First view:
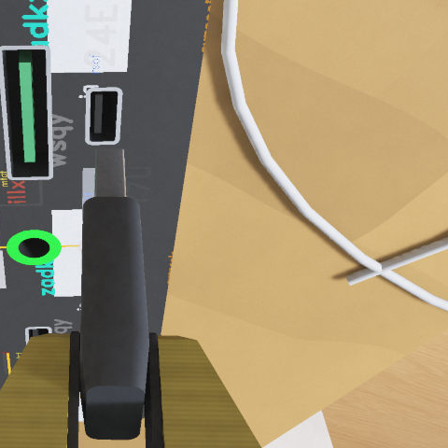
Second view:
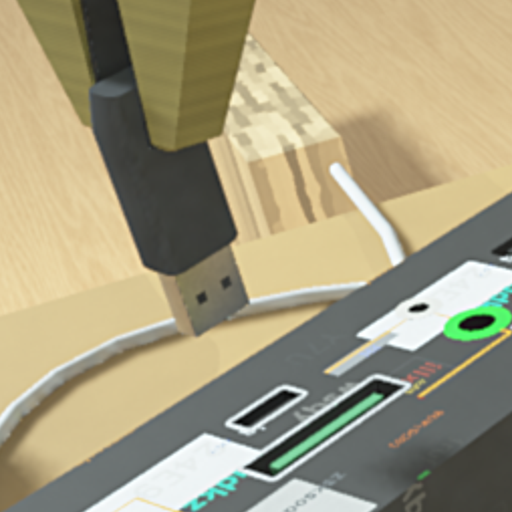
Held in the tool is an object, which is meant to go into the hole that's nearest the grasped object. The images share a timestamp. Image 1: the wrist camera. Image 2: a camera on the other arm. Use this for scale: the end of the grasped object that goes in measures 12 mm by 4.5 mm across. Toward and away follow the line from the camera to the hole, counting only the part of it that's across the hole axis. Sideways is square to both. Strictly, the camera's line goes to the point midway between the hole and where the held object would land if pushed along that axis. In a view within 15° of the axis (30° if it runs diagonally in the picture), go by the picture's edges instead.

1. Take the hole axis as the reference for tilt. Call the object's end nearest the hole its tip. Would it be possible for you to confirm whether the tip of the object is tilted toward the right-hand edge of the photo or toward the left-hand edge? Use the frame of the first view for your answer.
It is tilted toward the right-hand edge.
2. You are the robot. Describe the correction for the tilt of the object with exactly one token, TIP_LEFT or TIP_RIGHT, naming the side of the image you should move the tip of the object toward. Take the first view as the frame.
TIP_LEFT
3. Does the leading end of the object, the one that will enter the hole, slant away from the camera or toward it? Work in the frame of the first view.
away
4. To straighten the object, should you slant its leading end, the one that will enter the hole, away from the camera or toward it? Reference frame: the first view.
toward
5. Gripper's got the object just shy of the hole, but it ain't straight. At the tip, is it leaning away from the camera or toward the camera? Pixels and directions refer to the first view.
Away
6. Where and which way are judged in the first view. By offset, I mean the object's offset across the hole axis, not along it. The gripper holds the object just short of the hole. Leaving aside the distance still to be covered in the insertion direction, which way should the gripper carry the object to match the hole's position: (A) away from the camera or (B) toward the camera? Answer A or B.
A
